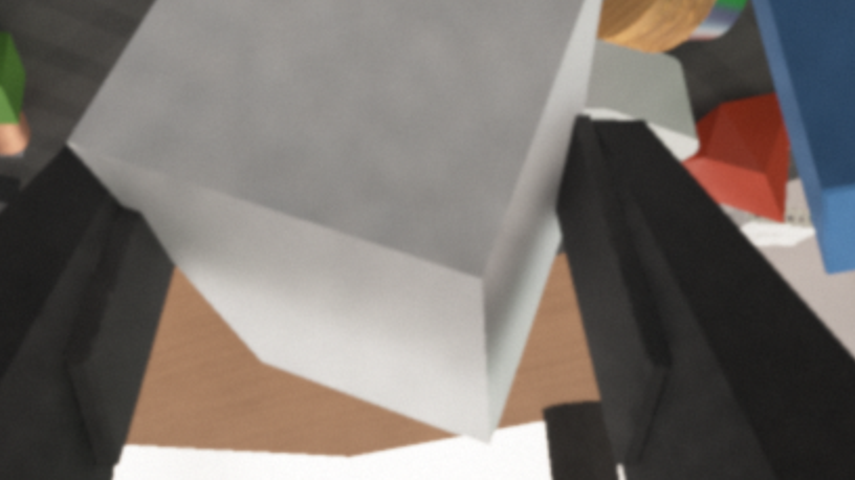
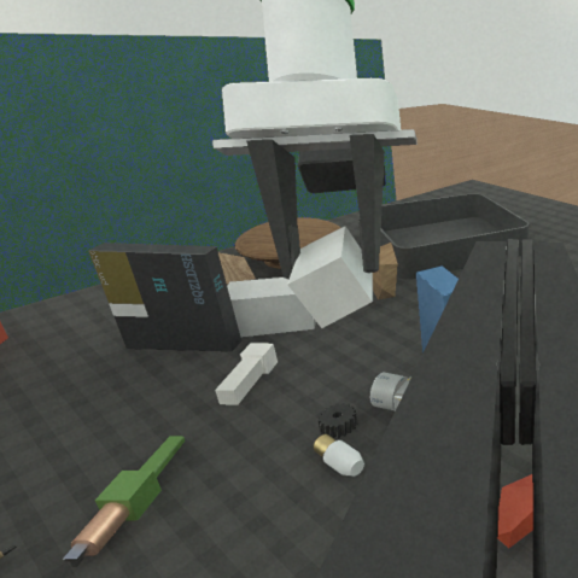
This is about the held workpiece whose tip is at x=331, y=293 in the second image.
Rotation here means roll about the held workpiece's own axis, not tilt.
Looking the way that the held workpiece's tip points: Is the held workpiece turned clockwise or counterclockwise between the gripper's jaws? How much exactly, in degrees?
22° clockwise

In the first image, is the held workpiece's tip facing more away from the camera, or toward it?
Away

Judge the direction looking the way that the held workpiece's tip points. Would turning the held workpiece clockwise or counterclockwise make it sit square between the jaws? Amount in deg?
22° counterclockwise

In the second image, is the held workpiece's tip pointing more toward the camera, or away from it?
Toward

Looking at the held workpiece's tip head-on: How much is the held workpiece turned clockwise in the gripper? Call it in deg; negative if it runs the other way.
-22
